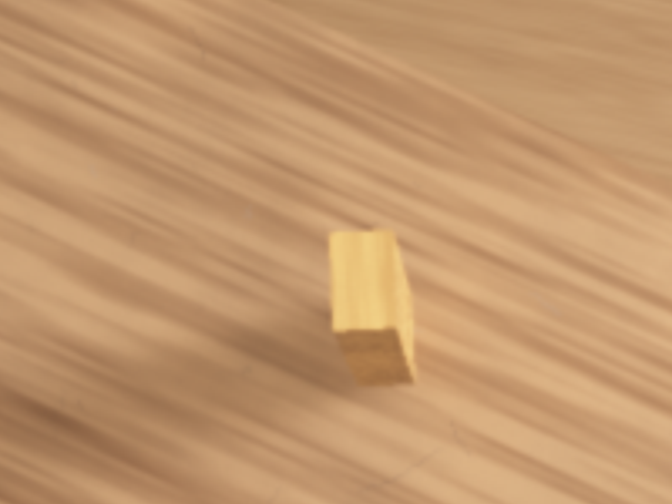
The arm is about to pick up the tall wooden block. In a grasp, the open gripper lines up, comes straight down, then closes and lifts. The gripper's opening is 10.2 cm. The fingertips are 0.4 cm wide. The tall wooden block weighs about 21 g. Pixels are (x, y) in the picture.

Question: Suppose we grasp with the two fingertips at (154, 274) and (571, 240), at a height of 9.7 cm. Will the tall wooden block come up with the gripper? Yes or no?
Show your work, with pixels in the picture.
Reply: Way in: clear.
Between the pads: nothing. They close 0.6 cm short of it.
Answer: No
